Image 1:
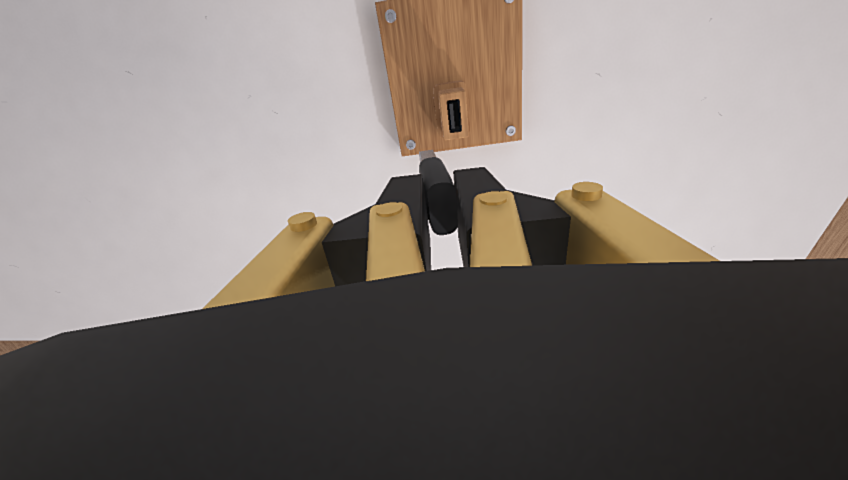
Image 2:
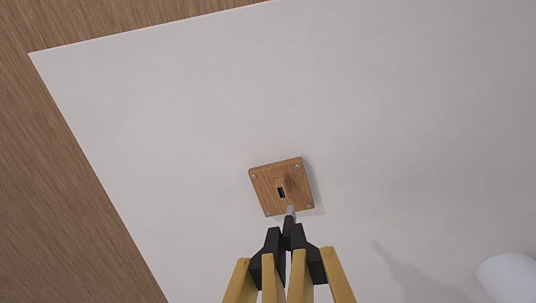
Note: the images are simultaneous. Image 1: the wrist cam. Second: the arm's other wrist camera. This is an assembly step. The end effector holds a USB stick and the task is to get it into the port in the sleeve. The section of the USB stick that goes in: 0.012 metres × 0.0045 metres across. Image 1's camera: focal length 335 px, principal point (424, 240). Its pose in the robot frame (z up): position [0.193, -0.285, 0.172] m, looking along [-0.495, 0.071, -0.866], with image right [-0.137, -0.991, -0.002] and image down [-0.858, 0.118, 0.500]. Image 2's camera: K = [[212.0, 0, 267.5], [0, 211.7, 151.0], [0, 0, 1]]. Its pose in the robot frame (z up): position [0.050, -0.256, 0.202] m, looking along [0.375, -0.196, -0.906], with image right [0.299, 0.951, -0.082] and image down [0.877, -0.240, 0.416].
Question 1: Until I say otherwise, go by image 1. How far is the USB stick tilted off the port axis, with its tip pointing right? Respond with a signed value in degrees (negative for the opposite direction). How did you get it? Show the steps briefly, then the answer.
Tip at (427, 169)
30 mm back along its center line: (442, 206)
If it were straight, that would be at (429, 209)
The difference has a component of 13.1 px right
At about 4.18 px/mm, that's 13.1 / 4.18 = 3.1 mm
Its tail end leans asin(3.1 / 30) = 6° that way, so its tip points left
=> -6

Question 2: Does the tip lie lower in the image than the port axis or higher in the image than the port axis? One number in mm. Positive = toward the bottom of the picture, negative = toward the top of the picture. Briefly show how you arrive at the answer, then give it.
Tip at (427, 169), port at (454, 116)
Gap along the axis ≈ 38.6 mm
Pushed straight in, it lands at (427, 139)
Its miss has a component of 23.3 px toward the bottom of the picture
Scale that way ≈ 2.52 px/mm
Offset = 23.3 / 2.52 = 9.2 mm
=> 9.2

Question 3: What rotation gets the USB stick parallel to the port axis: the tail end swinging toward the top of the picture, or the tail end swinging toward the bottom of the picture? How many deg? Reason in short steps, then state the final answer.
Tip at (427, 169)
30 mm back along its center line: (442, 206)
If it were straight, that would be at (429, 209)
The difference has a component of 1.8 px toward the top of the picture
At about 3.82 px/mm, that's 1.8 / 3.82 = 0.5 mm
Its tail end leans asin(0.5 / 30) = 1° that way, so its tip points toward the bottom of the picture
=> 1° down
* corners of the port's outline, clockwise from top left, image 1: (446, 100), (459, 98), (462, 131), (449, 133)
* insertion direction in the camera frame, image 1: [0.00, -0.50, 0.87]
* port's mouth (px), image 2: (281, 192)
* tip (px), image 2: (292, 210)
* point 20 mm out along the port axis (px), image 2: (280, 206)
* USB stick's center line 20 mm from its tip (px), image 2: (289, 230)
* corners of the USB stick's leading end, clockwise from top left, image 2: (287, 205), (293, 204), (296, 216), (291, 216)
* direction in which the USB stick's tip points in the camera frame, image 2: [0.18, -0.44, 0.88]
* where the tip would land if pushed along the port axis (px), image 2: (291, 183)
